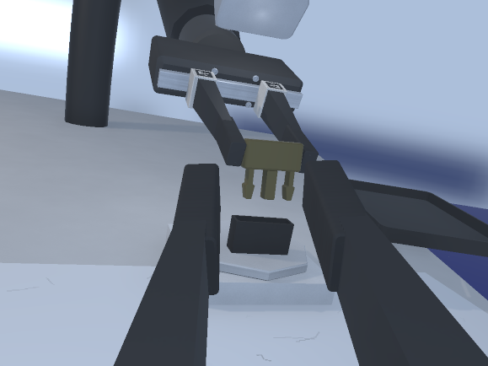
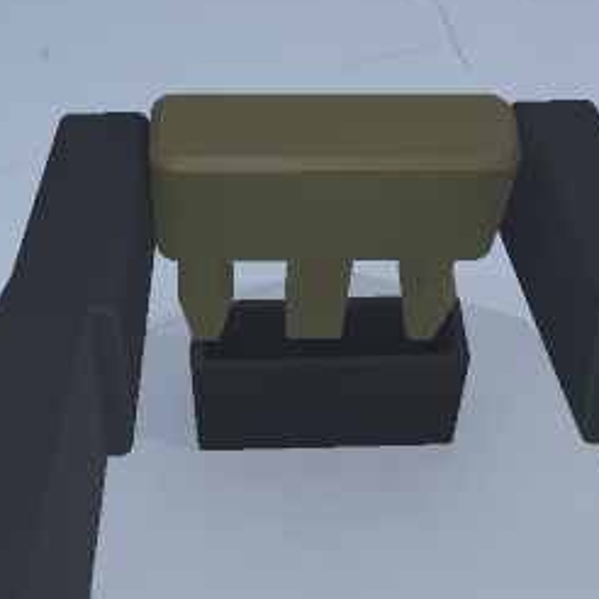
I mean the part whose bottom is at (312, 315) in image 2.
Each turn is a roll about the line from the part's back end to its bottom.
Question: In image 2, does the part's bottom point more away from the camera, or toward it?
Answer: Away
